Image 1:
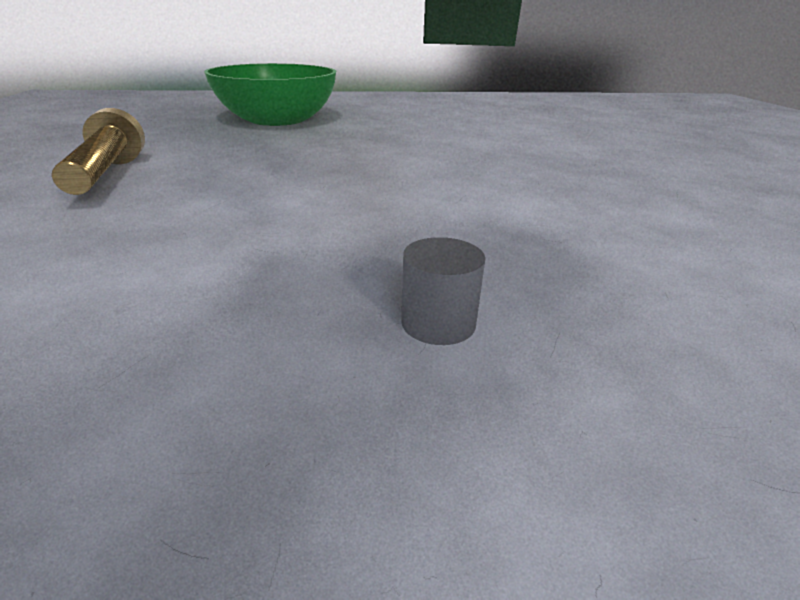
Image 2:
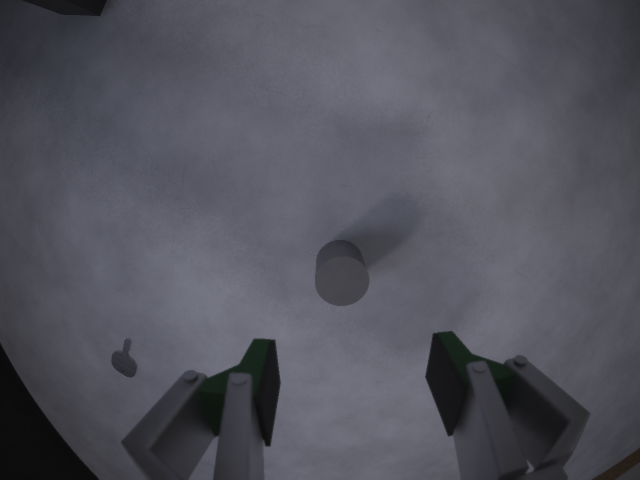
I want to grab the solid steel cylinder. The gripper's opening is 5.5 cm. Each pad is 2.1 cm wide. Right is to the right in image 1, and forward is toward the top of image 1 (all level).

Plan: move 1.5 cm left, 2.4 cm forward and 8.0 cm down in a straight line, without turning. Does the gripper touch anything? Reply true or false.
true
